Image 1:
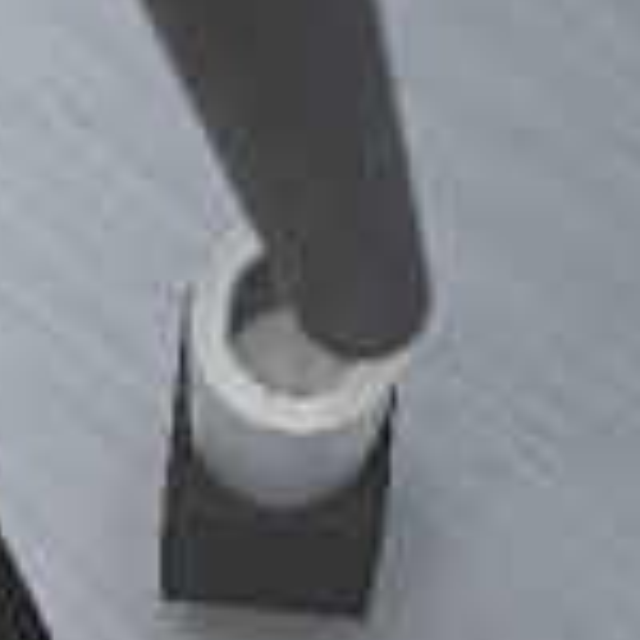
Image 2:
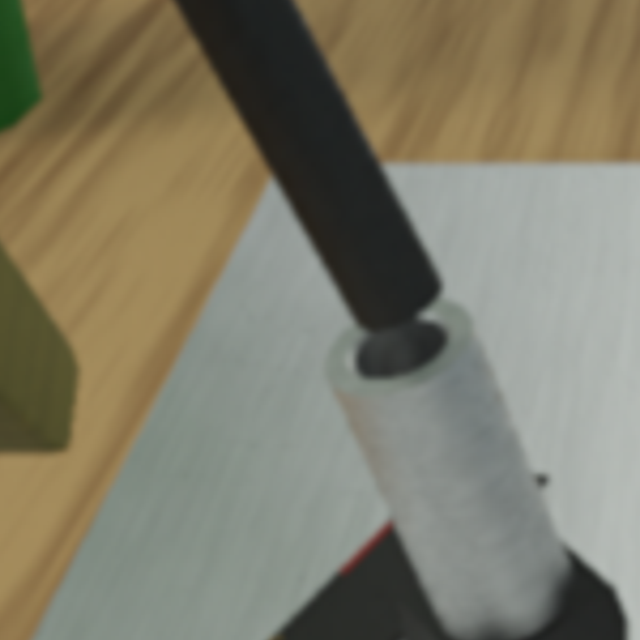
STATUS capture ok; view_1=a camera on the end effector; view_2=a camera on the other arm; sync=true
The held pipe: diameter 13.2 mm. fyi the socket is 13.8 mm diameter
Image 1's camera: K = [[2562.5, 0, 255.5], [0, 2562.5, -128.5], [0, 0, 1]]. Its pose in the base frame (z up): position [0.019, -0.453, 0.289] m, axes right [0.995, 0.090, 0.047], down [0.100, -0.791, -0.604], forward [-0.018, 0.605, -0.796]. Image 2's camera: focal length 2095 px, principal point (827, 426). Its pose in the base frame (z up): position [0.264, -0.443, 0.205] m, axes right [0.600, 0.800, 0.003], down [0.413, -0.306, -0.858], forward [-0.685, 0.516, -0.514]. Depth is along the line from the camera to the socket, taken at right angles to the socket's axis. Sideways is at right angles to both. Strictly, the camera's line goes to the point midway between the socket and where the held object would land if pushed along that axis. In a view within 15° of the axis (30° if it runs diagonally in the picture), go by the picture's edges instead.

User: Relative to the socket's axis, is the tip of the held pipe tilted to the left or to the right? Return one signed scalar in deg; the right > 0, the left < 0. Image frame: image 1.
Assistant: 6.9

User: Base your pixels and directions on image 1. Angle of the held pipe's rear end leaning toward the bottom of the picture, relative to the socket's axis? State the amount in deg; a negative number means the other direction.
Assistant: 2.6

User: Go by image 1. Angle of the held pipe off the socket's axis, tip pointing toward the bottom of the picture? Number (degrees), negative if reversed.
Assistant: -2.6

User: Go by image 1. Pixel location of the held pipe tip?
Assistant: (362, 292)

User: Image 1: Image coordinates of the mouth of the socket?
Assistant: (300, 318)

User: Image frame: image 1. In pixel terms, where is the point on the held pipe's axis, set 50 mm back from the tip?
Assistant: (322, 173)

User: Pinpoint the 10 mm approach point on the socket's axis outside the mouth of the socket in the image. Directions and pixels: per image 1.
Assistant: (304, 295)

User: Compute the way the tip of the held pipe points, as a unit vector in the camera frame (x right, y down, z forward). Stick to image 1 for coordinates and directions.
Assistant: [0.10, 0.33, 0.94]

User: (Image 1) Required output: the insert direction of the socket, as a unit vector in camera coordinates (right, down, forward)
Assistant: [-0.02, 0.38, 0.93]

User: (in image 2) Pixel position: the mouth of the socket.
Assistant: (398, 345)

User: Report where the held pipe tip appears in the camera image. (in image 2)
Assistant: (399, 301)

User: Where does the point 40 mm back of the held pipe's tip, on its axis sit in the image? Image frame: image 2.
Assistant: (259, 46)

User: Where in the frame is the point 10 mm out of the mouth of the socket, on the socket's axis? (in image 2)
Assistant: (374, 289)

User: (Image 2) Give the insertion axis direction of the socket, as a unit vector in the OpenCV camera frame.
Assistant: [0.21, 0.75, 0.63]

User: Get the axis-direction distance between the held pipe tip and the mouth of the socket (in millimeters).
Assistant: 9.8 mm

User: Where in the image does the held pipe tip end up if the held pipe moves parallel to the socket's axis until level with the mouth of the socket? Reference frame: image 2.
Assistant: (422, 357)

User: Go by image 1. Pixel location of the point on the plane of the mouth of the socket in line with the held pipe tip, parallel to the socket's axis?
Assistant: (356, 314)
